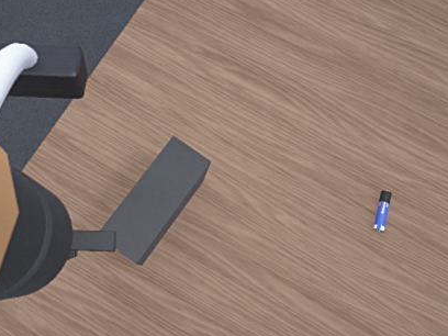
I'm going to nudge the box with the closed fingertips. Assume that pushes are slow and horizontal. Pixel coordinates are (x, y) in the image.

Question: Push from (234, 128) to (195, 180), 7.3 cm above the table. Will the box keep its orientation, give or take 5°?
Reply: No
